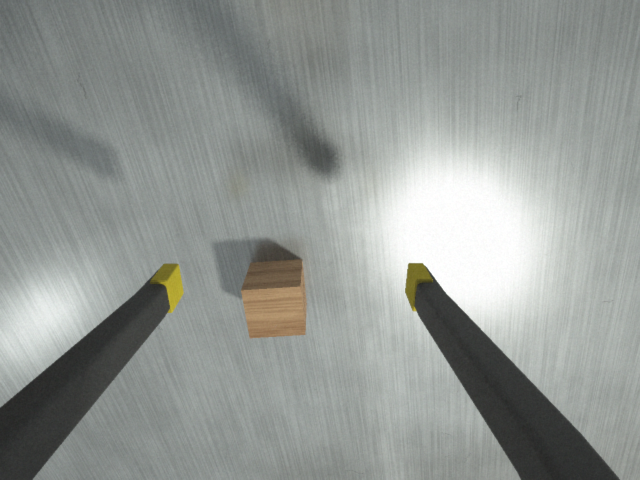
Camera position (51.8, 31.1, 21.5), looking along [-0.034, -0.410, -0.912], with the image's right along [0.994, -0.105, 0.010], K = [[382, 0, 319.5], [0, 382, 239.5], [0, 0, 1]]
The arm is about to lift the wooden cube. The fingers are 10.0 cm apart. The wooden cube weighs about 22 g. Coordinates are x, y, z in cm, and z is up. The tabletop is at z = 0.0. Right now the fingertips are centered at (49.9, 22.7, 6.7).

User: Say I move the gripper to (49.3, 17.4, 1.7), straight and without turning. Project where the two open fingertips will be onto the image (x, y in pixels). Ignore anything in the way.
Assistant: (220, 313) and (380, 312)

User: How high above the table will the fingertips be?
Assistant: 1.7 cm

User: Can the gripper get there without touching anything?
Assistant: Yes.

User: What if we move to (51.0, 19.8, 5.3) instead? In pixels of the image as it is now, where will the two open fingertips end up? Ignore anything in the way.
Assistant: (227, 311) and (423, 310)

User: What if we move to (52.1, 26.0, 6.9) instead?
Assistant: (214, 204) and (461, 203)
